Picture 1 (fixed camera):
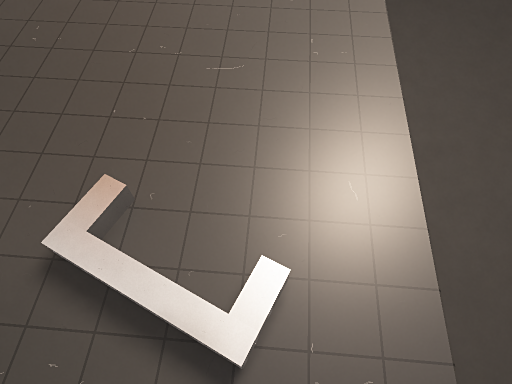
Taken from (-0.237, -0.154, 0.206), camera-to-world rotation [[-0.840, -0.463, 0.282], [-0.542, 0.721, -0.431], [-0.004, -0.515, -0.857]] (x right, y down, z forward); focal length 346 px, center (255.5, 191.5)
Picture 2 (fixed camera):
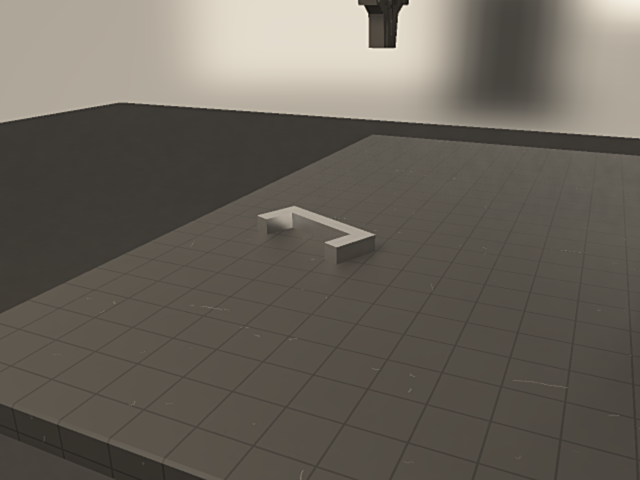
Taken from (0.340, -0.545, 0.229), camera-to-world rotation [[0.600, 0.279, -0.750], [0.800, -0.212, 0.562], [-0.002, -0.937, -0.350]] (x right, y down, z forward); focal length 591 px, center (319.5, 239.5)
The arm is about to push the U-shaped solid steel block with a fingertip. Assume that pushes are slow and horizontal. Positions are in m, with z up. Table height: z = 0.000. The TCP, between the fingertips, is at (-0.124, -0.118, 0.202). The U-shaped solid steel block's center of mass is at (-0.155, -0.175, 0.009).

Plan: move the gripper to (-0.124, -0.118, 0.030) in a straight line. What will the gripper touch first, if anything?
Nothing
